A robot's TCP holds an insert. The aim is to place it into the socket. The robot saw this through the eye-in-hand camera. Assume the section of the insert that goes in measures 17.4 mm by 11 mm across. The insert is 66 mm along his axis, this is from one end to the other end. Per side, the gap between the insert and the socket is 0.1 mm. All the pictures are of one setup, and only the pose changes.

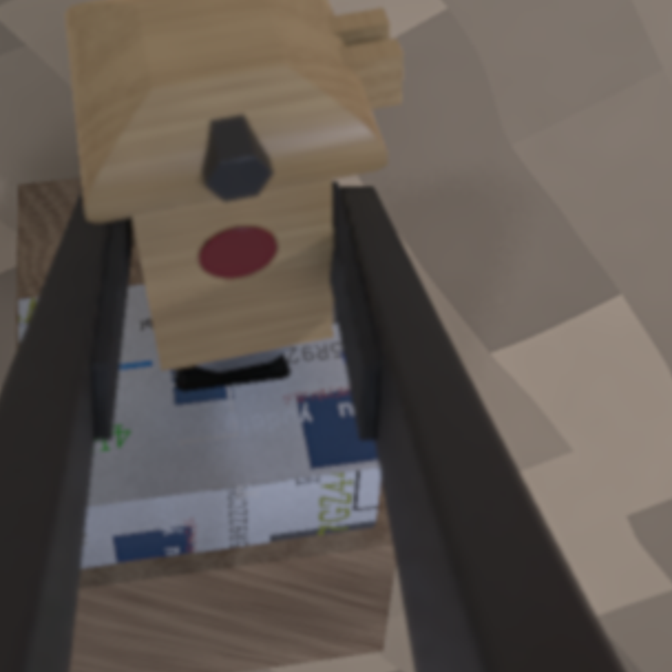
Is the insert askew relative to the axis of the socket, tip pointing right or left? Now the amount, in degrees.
3 degrees right
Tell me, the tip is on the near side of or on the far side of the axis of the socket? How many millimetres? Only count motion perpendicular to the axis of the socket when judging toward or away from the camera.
0.1 mm to the far side
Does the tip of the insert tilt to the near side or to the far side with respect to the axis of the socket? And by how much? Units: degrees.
2 degrees to the far side
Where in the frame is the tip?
[240, 349]
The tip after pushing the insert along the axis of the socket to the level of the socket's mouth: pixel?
[241, 352]
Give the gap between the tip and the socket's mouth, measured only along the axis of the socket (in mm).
0.8

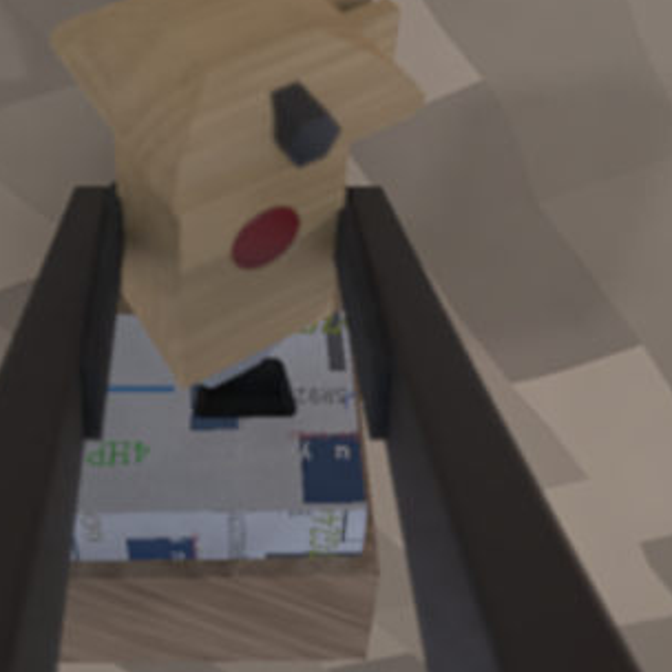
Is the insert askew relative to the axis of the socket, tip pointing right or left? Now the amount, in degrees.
2 degrees left
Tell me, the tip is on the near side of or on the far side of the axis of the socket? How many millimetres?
9.2 mm to the near side
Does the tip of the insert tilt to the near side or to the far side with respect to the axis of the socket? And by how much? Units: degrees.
4 degrees to the near side
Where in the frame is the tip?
[225, 360]
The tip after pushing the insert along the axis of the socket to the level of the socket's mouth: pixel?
[228, 439]
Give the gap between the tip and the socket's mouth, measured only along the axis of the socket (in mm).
23.9

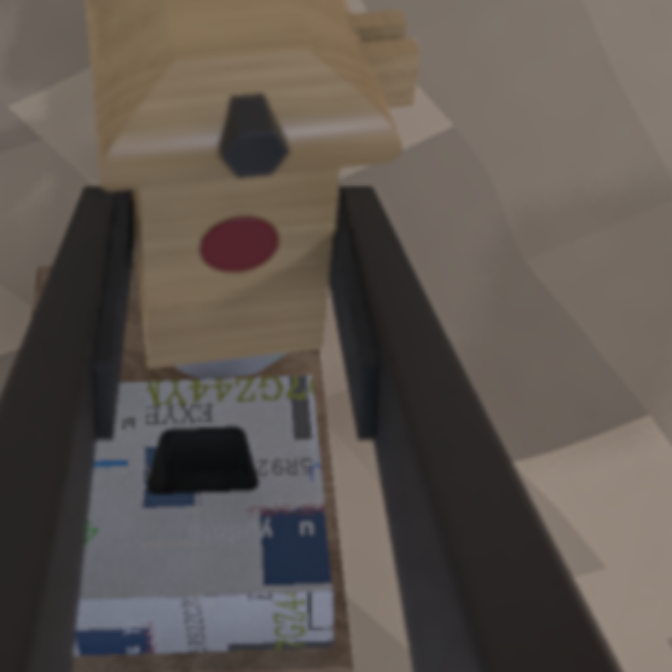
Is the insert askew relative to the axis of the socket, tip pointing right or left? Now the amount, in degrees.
3 degrees left
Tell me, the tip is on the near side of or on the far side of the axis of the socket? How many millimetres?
3.3 mm to the far side
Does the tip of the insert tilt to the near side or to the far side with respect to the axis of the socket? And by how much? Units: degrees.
1 degree to the far side
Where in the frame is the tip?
[225, 360]
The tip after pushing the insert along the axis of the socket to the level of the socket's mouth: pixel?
[231, 437]
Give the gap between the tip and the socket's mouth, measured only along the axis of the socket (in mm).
20.2

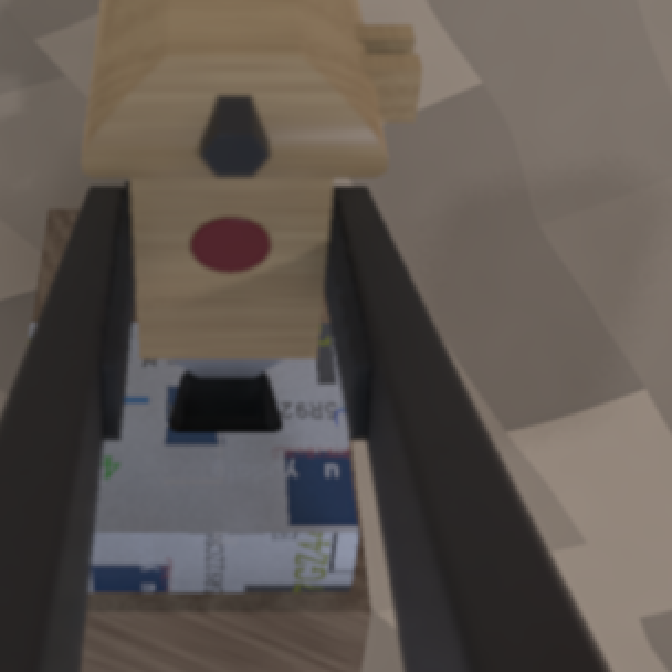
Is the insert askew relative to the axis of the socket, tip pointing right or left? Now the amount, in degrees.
0 degrees
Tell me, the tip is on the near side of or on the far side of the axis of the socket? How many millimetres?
0.0 mm
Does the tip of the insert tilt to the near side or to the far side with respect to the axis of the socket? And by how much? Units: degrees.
0 degrees
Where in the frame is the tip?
[226, 360]
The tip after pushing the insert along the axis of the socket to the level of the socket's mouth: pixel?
[225, 399]
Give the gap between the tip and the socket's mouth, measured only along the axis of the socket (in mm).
10.2

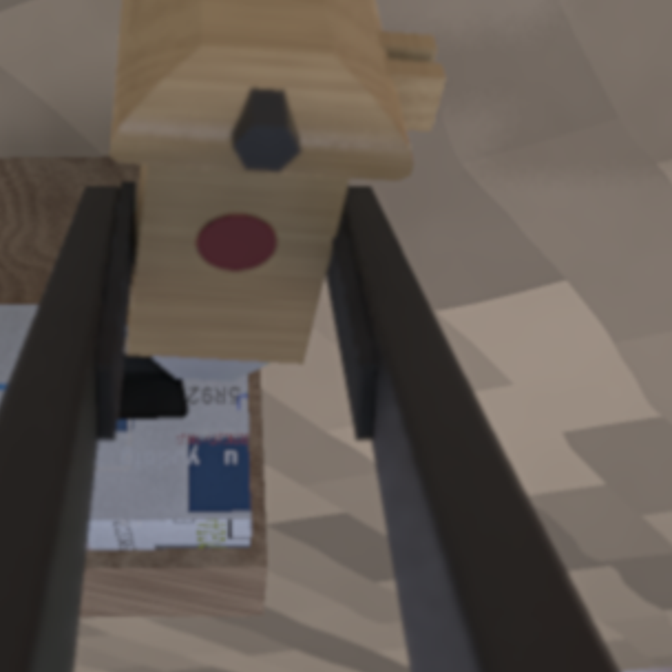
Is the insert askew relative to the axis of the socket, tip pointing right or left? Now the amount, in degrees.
9 degrees left
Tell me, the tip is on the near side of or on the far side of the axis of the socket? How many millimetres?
6.4 mm to the near side
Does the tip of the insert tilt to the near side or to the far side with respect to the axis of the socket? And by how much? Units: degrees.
14 degrees to the near side
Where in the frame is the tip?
[204, 363]
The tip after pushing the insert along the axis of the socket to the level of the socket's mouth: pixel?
[207, 414]
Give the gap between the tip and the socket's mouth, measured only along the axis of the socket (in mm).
21.9
